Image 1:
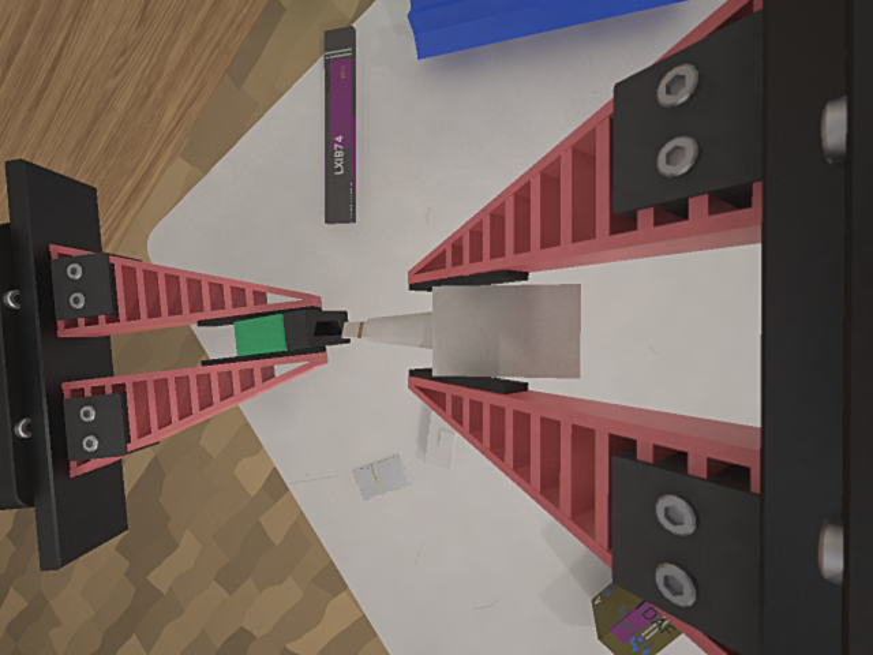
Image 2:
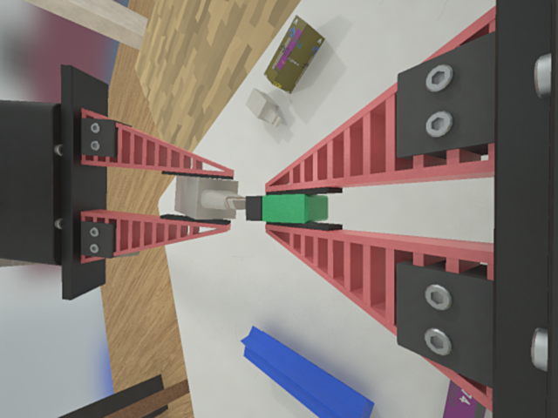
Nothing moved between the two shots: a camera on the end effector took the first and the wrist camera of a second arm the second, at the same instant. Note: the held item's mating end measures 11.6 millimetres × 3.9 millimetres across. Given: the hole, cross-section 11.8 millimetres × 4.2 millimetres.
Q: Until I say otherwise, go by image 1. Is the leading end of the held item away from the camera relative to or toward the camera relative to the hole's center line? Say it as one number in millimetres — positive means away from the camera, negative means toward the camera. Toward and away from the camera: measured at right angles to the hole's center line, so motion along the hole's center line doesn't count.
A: -1
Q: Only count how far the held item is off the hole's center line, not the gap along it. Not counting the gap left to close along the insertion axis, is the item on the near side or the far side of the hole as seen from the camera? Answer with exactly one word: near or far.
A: near
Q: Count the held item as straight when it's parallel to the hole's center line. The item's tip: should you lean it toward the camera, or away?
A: away
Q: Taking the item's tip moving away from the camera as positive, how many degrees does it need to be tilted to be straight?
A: 14°
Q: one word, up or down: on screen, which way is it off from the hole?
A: down
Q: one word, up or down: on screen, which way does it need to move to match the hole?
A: up
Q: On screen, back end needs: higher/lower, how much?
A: Higher, 8°
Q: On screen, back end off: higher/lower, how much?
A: Lower, 8°
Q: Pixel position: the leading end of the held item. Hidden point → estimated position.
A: (350, 329)
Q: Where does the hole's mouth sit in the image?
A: (329, 327)
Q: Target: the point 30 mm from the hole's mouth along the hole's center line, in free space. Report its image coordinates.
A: (430, 312)
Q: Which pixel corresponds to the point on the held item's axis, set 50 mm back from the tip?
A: (554, 329)
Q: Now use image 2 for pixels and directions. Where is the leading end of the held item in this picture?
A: (243, 204)
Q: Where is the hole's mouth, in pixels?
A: (259, 208)
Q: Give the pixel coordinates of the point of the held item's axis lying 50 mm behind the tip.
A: (196, 194)
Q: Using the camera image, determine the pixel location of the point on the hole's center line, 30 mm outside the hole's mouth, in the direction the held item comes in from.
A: (210, 207)
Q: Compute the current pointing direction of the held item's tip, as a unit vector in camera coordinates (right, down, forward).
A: [0.64, 0.13, -0.76]
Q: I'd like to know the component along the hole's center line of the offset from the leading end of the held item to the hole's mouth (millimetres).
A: 8 mm
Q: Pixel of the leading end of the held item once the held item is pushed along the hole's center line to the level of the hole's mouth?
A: (257, 204)
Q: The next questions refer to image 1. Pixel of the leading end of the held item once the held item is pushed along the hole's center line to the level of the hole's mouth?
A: (326, 332)
